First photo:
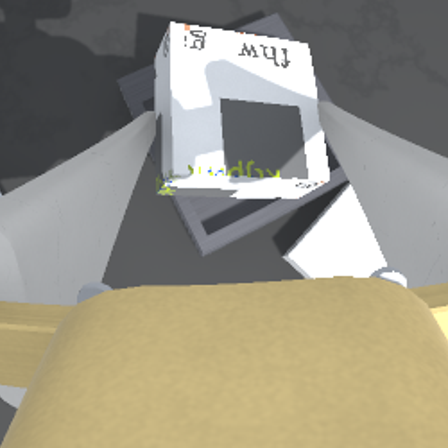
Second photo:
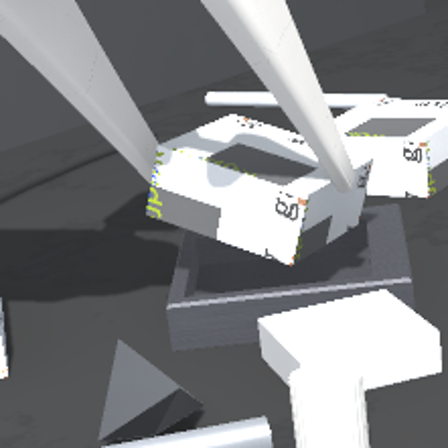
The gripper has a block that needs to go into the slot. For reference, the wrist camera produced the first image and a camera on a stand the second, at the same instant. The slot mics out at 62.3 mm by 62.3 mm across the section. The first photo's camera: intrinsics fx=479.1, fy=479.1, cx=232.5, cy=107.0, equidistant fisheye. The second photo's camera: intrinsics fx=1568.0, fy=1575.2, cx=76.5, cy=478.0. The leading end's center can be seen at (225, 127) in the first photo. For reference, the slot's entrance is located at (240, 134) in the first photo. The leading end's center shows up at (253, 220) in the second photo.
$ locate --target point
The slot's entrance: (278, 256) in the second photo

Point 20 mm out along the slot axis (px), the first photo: (245, 118)
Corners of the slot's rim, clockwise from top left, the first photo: (141, 102), (269, 45), (340, 166), (207, 235)
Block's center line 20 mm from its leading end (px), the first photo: (245, 105)
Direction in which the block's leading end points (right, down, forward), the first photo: [-0.36, 0.42, 0.83]
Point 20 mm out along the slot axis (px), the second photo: (272, 200)
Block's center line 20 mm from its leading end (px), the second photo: (265, 164)
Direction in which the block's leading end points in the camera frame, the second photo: [-0.14, 0.86, 0.50]
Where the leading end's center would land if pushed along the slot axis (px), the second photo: (258, 256)
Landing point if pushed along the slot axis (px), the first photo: (223, 137)
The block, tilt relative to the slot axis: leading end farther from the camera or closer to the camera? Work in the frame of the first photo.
Closer
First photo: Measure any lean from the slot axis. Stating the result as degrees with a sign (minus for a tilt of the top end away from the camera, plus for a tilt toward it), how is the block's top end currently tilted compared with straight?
-9.9°
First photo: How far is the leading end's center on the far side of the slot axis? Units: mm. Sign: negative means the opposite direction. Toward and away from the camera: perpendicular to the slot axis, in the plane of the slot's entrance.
-3.2
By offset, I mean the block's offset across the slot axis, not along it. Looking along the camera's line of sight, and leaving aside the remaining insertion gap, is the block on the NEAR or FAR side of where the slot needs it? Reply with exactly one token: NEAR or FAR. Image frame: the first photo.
NEAR
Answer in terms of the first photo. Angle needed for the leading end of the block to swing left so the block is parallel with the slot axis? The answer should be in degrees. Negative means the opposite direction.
-14.8
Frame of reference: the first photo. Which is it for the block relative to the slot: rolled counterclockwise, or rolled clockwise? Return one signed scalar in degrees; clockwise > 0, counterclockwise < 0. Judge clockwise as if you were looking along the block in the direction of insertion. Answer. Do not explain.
24.5
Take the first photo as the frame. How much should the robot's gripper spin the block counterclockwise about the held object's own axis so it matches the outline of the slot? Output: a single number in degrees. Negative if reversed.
24.5
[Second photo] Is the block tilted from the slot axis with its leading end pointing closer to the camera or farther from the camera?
Farther
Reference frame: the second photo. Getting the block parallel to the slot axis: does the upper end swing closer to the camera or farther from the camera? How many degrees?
Farther, 3.5°
